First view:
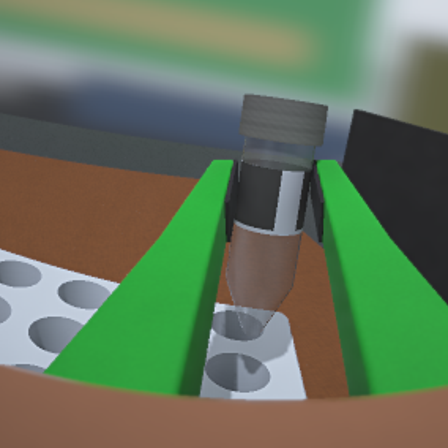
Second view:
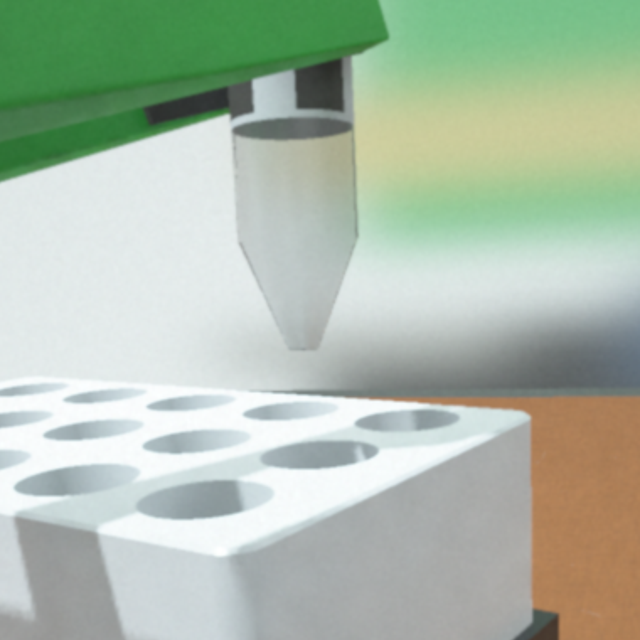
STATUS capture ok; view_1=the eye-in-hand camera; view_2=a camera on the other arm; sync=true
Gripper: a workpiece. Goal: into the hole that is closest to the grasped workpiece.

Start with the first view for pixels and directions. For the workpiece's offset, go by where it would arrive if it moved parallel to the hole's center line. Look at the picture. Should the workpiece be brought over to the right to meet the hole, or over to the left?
left
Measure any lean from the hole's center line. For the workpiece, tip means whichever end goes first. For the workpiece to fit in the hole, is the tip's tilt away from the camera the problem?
No
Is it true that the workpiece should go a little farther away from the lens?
Yes
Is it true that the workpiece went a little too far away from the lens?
No
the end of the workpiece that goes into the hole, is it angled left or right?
right
